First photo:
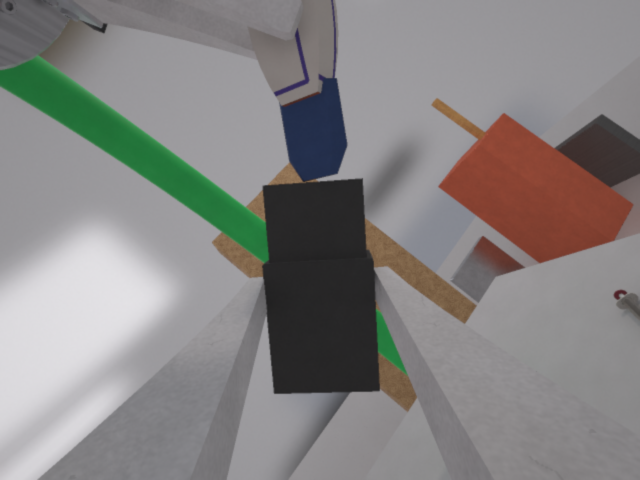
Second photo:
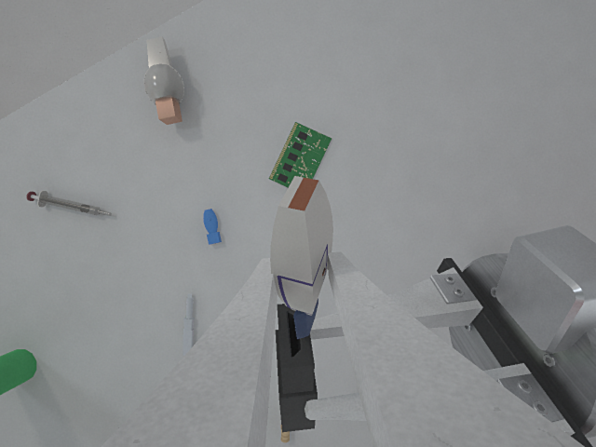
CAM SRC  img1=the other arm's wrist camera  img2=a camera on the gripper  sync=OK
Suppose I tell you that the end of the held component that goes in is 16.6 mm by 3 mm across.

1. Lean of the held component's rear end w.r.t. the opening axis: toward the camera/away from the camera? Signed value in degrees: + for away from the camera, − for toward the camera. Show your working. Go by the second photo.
If it were straight, the held component would be seen about 32° from end-on
It's seen about 26° from end-on
Its rear end leans 32 - 26 = 6° toward the camera, so its tip points away from the camera
Final answer: -6
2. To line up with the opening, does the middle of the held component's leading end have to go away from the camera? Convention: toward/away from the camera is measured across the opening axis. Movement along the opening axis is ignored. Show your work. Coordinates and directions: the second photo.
The second photo: tip at (309, 325), opening at (294, 332)
The first photo: tip at (318, 178), opening at (313, 182)
Let g be the gap along the axis, d the offset away from the second photo's camera, and s the offset to the right in the second photo
s ≈ 5.4 mm
In the second photo it looks 2.2 mm out along the axis: 0.52 g + 0.86 d - 0.04 s = 2.2
In the first photo it looks 1.0 mm out along the axis: 1.0 g + 0.01 d + 0.03 s = 1.0
Solving: g = 0.8 mm, d = 2.3 mm
Final answer: No
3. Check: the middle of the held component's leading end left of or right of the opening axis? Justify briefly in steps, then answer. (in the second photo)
Tip at (309, 325), opening at (294, 332)
Gap along the axis ≈ 0.8 mm
Pushed straight in, it lands at (309, 326)
Its miss has a component of 15.4 px right
Scale that way ≈ 2.86 px/mm
Offset = 15.4 / 2.86 = 5.4 mm
Final answer: Right
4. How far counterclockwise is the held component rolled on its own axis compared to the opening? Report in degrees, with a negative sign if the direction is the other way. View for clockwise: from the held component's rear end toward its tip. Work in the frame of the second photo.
-25
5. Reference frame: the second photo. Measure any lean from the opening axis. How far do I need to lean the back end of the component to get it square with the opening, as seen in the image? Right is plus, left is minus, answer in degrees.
3°
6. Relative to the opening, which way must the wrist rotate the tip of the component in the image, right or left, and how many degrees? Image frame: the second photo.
Left, 3 degrees
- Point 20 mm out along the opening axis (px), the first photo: (308, 101)
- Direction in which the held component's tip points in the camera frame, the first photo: [0.16, 0.99, 0.05]
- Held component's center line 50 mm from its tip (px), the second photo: (302, 229)
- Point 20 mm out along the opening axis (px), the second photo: (293, 296)
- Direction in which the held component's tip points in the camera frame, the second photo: [0.06, 0.68, 0.73]
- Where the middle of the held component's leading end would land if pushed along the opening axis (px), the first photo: (318, 181)
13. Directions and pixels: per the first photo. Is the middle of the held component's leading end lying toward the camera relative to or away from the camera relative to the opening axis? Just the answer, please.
Toward
